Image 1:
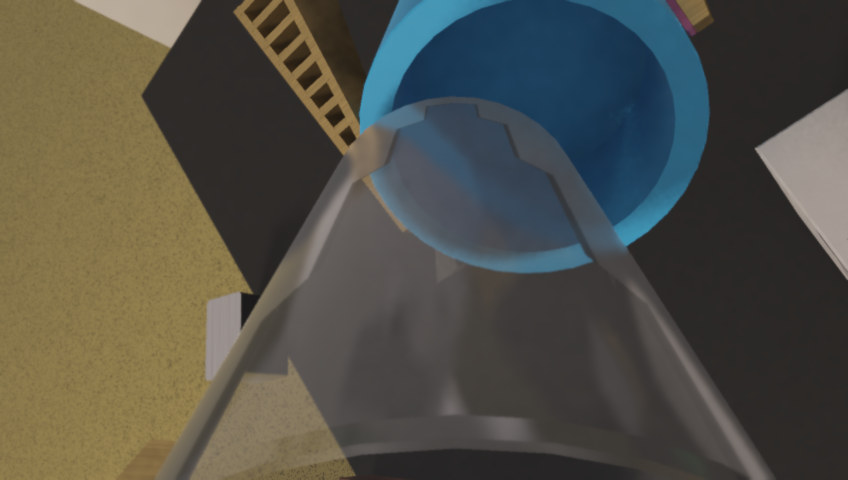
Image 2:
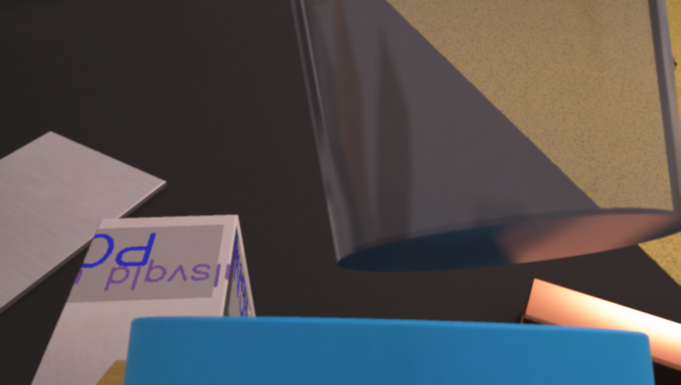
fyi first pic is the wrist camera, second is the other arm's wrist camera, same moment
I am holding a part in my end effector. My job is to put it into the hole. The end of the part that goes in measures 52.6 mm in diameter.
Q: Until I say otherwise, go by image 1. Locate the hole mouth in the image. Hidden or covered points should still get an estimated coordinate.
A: [528, 140]

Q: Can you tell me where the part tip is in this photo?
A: [454, 217]

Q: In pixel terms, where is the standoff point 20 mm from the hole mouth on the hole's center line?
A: [530, 190]

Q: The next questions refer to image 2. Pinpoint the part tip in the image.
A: [501, 250]

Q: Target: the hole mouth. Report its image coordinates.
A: [380, 327]

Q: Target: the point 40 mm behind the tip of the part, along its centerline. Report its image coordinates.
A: [467, 26]

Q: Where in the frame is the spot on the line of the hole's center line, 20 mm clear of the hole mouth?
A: [382, 202]

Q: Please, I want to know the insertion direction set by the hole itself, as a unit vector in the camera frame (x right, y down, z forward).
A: [-0.03, 0.97, -0.26]

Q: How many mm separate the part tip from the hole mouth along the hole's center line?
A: 12.5 mm

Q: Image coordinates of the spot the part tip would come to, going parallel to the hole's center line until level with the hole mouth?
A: [505, 331]

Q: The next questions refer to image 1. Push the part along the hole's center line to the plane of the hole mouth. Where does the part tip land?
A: [457, 185]

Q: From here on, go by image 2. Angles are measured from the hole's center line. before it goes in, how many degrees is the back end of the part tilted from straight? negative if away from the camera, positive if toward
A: +2°

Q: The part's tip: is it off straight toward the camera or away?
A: Away, by 2°.

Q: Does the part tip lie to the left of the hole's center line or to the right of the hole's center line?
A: right

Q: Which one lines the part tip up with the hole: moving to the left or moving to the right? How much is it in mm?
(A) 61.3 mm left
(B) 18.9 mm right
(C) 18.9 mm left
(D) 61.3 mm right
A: C

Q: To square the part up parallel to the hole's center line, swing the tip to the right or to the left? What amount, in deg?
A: left, 6°

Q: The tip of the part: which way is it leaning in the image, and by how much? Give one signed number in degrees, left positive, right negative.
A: -6°

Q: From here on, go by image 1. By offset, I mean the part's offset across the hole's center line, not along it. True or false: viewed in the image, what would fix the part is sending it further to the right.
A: True

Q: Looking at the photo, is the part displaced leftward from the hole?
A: Yes

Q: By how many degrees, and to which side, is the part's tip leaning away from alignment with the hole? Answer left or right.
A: 4 degrees, left

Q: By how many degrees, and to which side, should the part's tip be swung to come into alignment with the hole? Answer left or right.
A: 4 degrees, right
